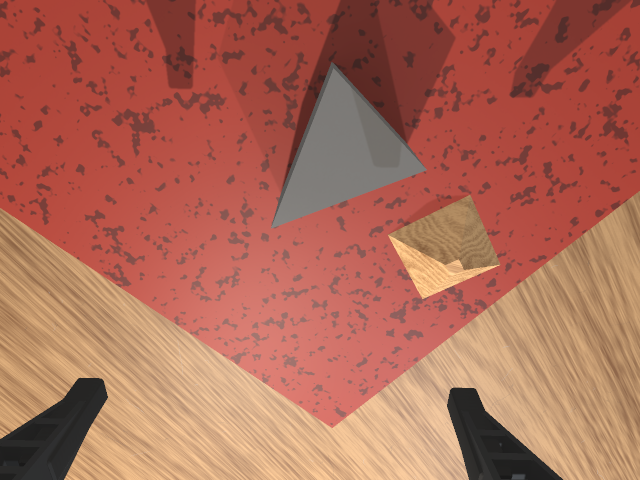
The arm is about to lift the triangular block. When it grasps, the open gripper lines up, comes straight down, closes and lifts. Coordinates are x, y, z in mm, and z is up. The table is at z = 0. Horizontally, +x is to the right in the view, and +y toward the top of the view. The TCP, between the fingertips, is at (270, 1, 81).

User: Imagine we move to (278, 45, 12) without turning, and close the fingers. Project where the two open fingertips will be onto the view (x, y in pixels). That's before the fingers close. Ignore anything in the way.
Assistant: (180, 177) and (437, 184)

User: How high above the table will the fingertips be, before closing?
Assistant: 12 mm

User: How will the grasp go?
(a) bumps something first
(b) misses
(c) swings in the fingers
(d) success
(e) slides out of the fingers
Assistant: d

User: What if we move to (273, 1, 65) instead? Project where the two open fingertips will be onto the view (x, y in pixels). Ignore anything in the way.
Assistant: (135, 352) and (443, 360)

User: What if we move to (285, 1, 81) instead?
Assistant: (154, 388) and (496, 397)
